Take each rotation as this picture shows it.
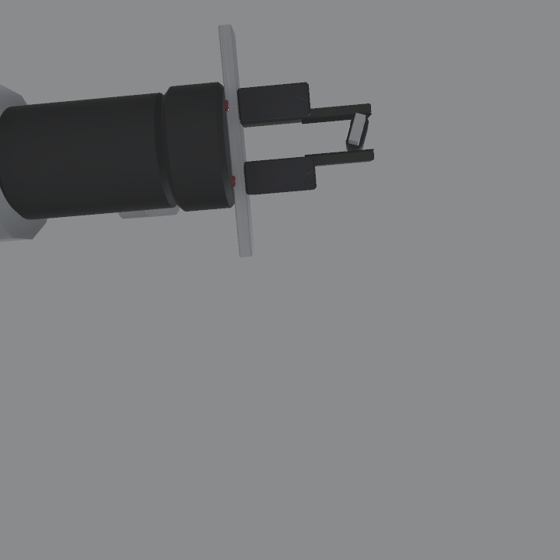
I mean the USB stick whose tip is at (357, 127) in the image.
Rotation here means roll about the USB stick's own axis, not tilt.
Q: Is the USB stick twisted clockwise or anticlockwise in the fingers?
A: Clockwise
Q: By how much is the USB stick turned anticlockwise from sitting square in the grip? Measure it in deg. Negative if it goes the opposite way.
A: -19
